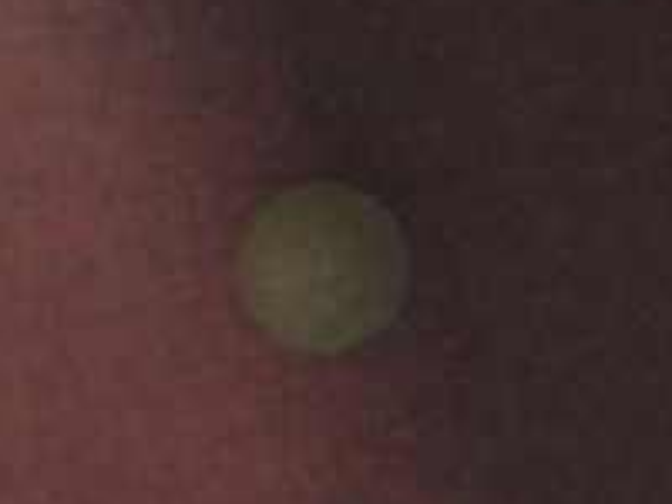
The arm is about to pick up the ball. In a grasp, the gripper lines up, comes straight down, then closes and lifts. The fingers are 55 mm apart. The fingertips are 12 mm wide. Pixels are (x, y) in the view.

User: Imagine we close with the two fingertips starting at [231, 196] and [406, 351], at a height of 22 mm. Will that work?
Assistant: Yes
